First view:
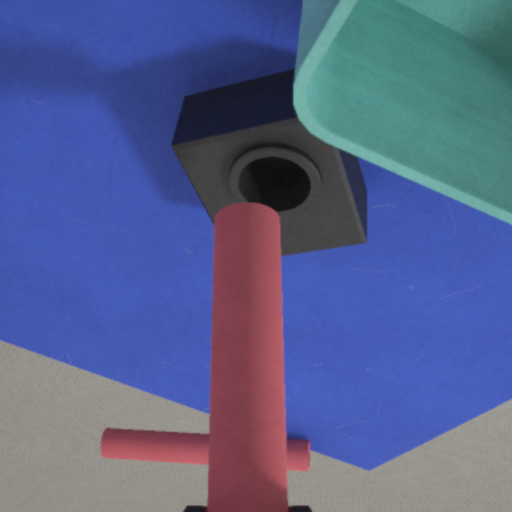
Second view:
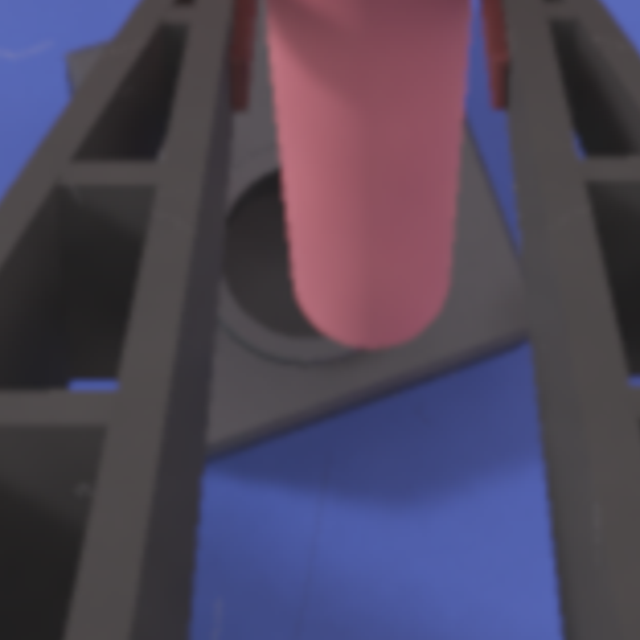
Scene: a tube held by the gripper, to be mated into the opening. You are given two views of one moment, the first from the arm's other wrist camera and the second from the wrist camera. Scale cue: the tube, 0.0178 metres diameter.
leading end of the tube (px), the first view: (247, 221)
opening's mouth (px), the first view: (274, 185)
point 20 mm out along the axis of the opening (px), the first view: (268, 234)
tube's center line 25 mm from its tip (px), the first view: (247, 304)
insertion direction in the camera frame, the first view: [0.11, -0.79, 0.61]
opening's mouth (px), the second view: (306, 249)
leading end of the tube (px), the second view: (371, 271)
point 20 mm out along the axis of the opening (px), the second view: (320, 222)
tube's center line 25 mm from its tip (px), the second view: (370, 190)
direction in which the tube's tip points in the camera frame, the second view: [0.01, 0.51, 0.86]
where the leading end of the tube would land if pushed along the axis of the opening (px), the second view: (352, 296)
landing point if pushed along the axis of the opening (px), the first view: (255, 169)

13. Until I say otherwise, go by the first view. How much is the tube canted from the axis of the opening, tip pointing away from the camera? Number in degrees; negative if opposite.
-10.4

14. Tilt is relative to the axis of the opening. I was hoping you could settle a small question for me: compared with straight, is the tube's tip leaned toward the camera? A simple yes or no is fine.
Yes

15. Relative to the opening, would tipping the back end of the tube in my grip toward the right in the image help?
No

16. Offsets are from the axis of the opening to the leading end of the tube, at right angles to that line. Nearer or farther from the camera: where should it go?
farther

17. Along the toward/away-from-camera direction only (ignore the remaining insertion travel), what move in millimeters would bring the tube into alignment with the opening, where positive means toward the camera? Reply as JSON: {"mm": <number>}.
{"mm": -5.2}

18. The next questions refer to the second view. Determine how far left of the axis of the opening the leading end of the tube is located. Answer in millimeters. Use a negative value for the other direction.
-5.8

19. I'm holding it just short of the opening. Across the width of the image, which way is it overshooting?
To the right.
